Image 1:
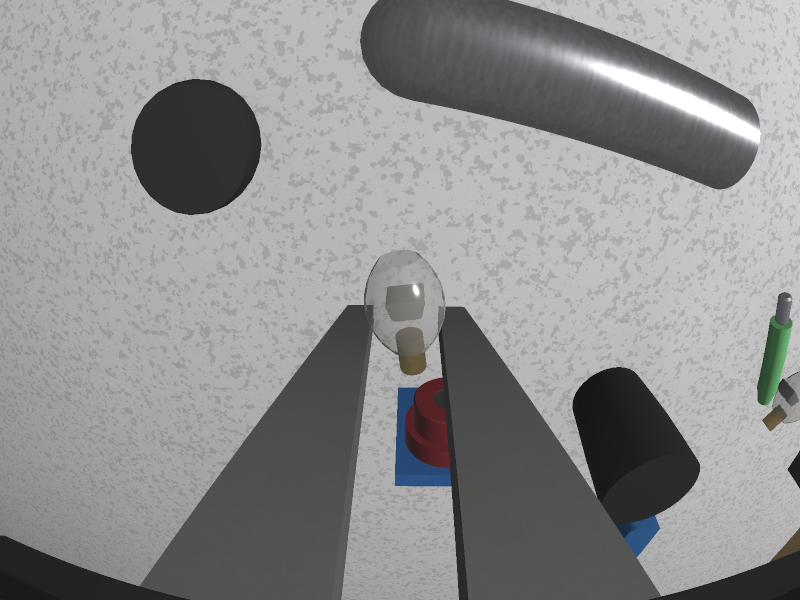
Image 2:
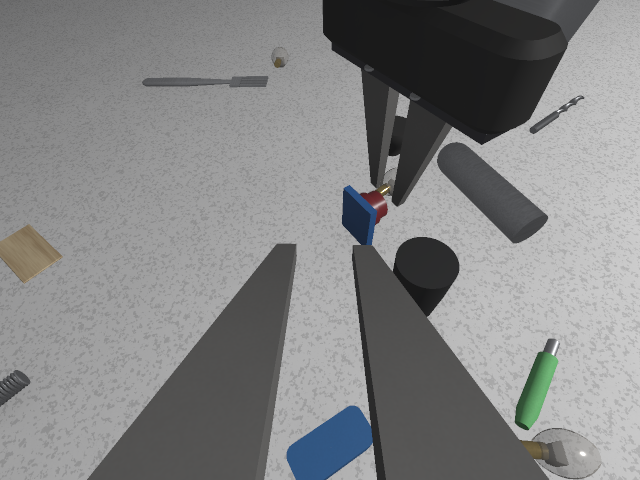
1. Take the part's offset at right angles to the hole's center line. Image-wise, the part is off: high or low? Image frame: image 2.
High
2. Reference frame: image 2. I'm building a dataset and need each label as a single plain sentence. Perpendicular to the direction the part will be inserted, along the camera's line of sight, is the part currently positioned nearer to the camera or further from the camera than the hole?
It is positioned further from the camera.
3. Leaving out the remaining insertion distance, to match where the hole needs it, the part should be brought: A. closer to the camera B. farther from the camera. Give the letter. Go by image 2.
A
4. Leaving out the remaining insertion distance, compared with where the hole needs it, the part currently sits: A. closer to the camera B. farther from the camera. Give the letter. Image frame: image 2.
B
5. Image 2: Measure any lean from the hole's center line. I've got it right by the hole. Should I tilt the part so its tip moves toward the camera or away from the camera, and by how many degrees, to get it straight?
Tip away from the camera, 4°
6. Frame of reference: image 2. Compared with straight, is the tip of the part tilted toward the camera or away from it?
The tip is tilted 4° toward the camera.
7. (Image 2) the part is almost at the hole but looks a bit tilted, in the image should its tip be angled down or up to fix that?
its tip should be angled up.
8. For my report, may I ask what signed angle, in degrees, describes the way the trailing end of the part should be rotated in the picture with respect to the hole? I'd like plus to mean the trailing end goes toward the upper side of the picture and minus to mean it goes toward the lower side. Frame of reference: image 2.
-6°
